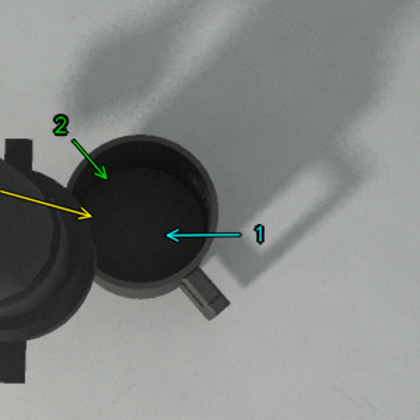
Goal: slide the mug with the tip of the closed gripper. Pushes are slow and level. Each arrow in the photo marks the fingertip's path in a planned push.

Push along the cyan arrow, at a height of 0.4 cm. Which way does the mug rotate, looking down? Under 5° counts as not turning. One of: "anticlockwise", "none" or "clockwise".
none
